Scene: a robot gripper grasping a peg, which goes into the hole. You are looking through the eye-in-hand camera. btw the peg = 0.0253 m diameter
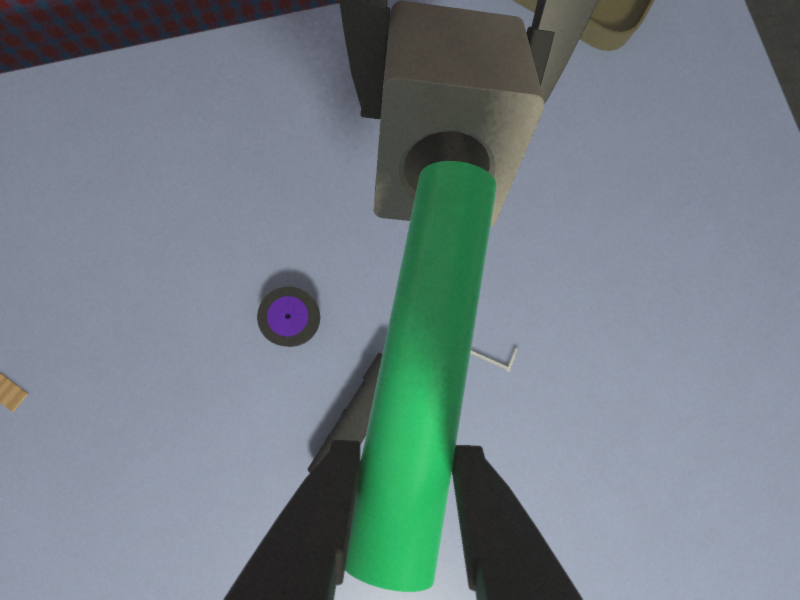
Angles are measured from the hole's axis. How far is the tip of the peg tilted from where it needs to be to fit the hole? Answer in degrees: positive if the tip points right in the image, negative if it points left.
+12°
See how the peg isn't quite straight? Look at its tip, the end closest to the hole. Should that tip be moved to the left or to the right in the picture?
Left
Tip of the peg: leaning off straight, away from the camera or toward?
Toward
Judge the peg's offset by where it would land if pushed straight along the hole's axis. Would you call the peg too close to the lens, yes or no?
Yes
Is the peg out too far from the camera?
No
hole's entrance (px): [446, 172]
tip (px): [457, 183]
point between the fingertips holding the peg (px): [406, 456]
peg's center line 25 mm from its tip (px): [444, 254]
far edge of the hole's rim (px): [448, 203]
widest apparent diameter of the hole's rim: 86 px
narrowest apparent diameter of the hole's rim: 68 px
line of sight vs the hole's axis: 40 deg
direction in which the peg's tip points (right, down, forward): [0.19, -0.95, 0.23]
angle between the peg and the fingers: 59 deg
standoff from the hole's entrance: 14.9 mm
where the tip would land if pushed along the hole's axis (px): [455, 153]
